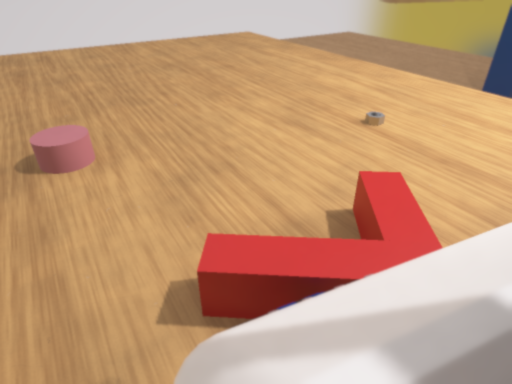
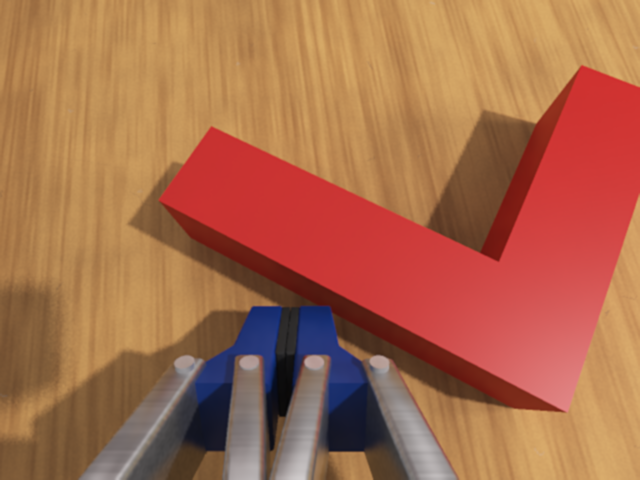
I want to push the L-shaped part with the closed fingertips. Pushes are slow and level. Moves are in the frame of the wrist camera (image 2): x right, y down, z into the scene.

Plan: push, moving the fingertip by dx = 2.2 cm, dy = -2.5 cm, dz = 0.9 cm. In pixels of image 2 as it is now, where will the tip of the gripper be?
(362, 253)

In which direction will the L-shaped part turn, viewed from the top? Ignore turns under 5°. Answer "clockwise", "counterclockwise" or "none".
clockwise

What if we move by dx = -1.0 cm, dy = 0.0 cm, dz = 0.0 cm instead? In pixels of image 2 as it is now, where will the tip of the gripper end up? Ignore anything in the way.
(260, 336)

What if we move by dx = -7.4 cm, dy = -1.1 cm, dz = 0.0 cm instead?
(48, 301)

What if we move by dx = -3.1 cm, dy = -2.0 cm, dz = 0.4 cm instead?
(192, 269)
